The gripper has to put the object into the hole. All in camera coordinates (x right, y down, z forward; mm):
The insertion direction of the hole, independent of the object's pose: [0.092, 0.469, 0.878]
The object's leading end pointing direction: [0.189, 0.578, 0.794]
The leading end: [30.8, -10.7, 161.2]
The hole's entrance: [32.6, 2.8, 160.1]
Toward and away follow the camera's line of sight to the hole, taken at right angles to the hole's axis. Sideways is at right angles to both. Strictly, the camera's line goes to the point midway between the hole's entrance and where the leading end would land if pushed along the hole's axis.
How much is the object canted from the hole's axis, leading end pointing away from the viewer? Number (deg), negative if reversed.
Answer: -6.4
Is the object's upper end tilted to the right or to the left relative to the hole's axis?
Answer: Left
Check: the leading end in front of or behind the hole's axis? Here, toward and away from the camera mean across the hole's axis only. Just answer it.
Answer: Behind
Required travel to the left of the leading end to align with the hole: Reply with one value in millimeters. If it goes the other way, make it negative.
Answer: -4
